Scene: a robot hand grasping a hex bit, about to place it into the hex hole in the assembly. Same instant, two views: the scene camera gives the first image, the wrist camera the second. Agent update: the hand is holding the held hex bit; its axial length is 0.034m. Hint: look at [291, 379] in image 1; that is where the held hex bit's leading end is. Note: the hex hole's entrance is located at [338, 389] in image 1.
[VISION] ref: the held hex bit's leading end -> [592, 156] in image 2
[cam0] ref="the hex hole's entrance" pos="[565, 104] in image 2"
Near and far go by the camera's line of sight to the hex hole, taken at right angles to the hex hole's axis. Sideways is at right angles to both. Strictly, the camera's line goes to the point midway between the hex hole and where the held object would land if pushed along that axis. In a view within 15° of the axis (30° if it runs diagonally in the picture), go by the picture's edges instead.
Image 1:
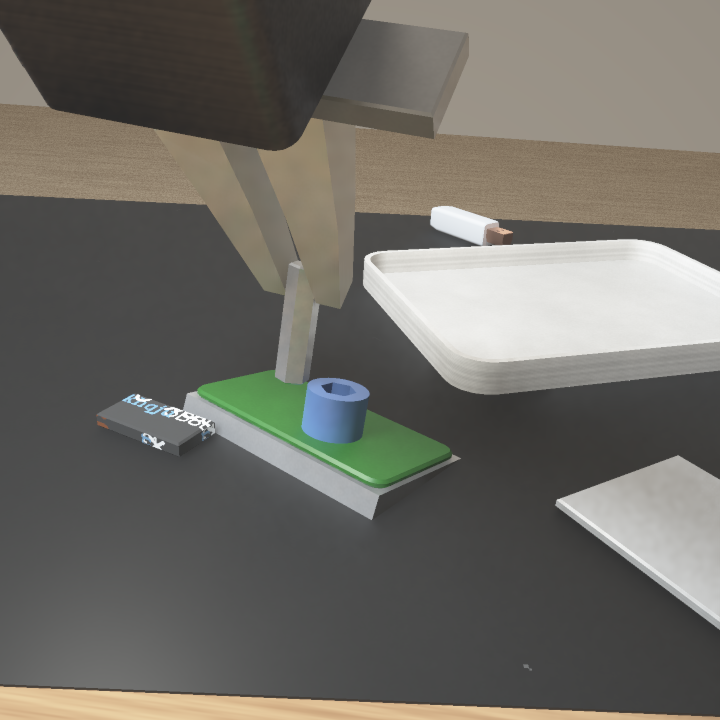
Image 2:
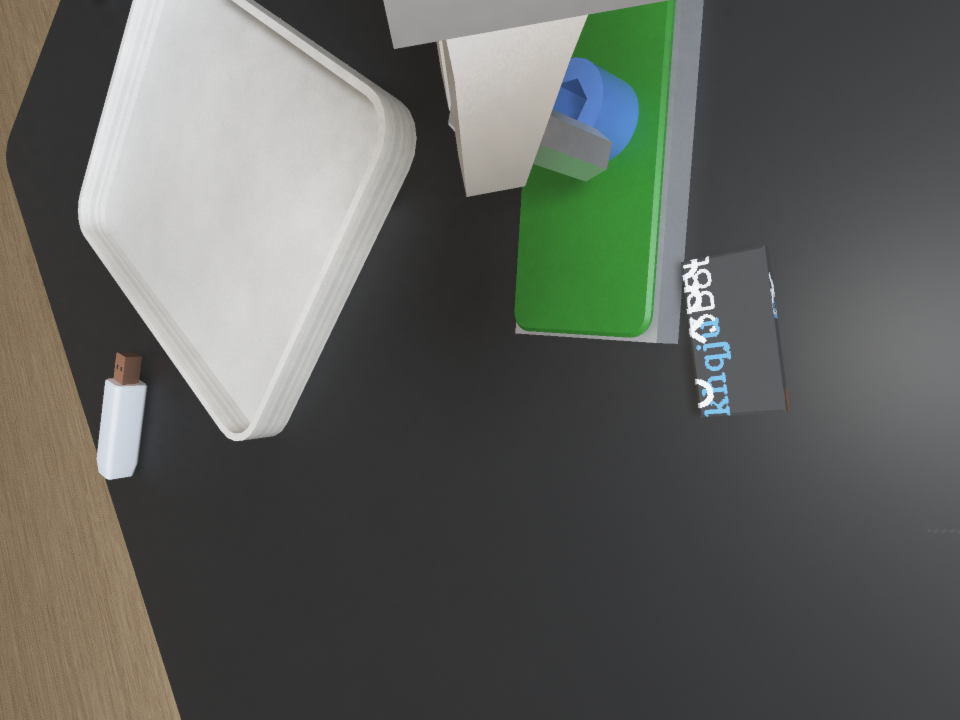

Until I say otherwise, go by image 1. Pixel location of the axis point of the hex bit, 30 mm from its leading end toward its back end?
[305, 278]
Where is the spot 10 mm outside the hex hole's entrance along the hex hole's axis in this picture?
[343, 356]
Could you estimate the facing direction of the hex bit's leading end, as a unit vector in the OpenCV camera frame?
[-0.15, 0.94, 0.31]
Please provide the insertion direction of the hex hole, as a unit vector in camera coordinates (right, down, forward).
[-0.15, 0.94, 0.31]
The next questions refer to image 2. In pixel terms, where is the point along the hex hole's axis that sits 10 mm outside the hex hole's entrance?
[533, 89]
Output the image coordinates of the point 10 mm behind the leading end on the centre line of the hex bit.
[561, 143]
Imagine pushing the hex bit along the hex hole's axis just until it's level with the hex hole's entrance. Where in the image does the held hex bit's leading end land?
[593, 156]
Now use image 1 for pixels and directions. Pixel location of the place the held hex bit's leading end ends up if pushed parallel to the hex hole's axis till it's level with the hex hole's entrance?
[291, 380]
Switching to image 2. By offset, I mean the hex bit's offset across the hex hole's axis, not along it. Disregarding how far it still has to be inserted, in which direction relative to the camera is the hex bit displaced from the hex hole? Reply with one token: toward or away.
toward
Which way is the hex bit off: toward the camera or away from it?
Toward the camera, 12.1 mm.
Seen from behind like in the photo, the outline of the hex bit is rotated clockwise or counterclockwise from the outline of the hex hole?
counterclockwise
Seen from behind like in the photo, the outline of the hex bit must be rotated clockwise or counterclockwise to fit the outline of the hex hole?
clockwise
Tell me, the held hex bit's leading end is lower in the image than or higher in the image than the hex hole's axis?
Lower
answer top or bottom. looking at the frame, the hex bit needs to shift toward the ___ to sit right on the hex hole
top
